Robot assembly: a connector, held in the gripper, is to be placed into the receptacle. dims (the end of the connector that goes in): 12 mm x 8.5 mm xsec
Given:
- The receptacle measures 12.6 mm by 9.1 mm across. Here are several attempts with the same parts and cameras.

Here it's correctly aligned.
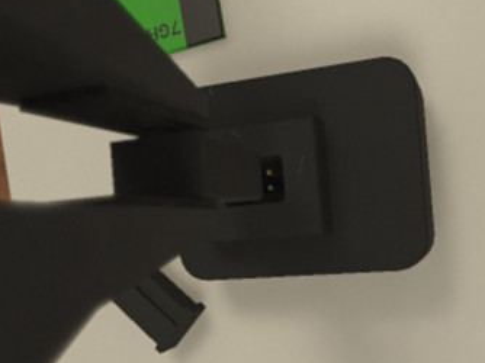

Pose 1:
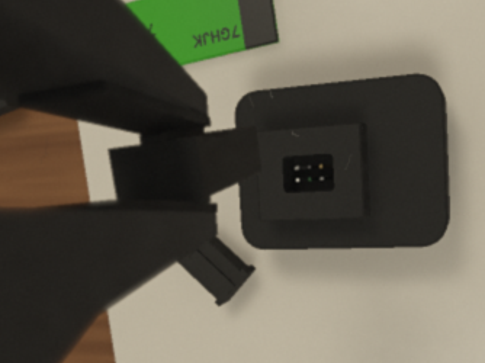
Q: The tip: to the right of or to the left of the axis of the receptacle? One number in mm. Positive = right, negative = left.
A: -3.3
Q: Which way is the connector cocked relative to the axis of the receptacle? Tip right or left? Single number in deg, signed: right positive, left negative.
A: -1
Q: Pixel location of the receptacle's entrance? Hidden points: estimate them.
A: (307, 173)
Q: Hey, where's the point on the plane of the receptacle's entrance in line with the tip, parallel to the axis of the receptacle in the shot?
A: (294, 154)
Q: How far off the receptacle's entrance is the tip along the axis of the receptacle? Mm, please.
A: Hard to tell when looking along the axis: about 46 to 63 mm. A look from the side would settle it.

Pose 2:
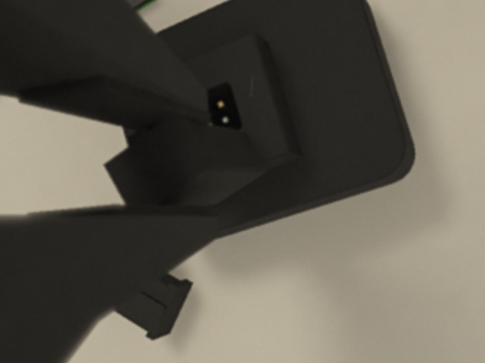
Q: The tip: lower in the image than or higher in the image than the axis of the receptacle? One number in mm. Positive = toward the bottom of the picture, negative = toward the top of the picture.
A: +7.7
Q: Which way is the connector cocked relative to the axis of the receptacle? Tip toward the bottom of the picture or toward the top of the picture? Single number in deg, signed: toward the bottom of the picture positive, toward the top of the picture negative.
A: -3
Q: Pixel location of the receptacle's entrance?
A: (205, 116)
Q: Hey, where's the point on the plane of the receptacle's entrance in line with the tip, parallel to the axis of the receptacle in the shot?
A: (230, 168)
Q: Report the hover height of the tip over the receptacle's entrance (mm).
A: 0.5

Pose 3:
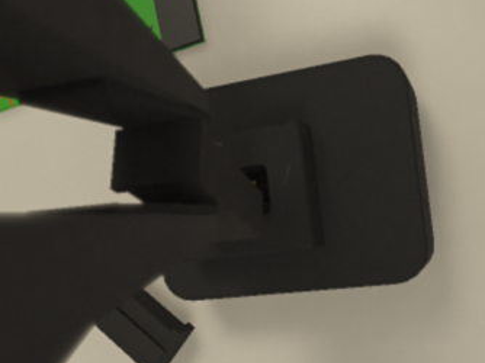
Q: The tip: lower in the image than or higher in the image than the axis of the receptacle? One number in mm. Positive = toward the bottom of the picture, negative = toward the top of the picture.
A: +4.4
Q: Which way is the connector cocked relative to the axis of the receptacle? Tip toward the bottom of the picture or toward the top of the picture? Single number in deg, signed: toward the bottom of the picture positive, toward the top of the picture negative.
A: +18
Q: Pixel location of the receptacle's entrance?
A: (235, 193)
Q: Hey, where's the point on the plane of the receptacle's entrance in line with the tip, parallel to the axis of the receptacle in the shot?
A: (238, 217)
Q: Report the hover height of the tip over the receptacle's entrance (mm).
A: 4.0

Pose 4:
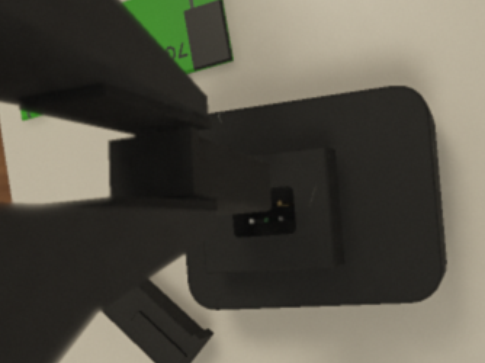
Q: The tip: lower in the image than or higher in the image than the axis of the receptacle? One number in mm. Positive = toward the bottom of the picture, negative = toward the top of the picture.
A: -4.0
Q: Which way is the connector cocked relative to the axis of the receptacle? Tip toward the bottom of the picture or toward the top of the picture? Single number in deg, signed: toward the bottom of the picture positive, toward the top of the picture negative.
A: +4
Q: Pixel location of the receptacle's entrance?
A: (263, 212)
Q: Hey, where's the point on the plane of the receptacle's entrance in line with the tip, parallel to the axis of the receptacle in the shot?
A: (259, 191)
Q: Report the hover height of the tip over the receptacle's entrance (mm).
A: 11.7

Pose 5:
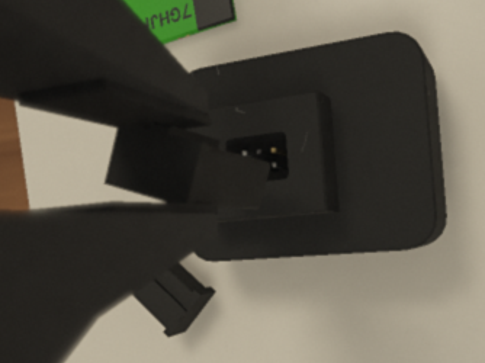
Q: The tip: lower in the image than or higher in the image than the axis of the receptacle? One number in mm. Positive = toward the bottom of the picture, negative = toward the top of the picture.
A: +4.4
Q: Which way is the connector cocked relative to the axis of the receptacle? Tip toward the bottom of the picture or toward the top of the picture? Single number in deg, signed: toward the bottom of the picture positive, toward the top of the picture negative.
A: +1
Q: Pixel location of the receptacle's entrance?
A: (256, 158)
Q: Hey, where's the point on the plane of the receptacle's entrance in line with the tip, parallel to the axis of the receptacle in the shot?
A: (258, 182)
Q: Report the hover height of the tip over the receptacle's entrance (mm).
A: 11.9

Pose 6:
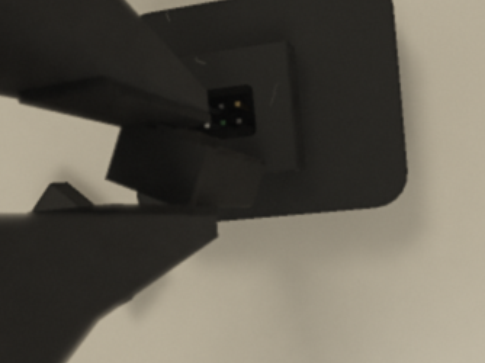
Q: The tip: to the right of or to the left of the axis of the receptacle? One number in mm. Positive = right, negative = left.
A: +1.9
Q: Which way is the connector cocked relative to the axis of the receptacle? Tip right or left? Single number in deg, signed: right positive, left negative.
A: +7
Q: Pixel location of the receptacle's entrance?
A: (220, 113)
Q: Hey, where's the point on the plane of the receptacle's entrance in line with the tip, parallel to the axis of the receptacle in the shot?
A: (230, 174)
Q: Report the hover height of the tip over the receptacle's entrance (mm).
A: 1.0

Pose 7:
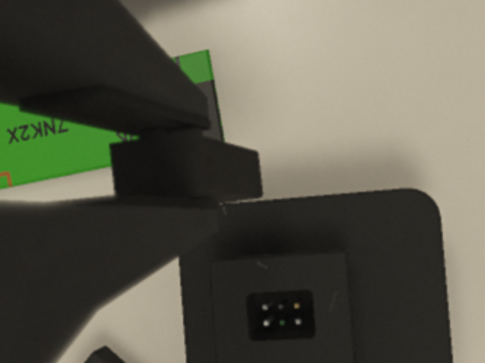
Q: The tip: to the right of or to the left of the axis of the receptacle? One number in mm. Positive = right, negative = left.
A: -8.2
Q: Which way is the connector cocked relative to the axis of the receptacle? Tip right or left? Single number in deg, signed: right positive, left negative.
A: +10
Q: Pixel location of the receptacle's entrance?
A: (280, 315)
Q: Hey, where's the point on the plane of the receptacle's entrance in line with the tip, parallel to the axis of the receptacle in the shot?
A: (237, 181)
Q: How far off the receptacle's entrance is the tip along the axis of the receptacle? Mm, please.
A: Hard to tell when looking along the axis: about 6 to 20 mm. A look from the side would settle it.
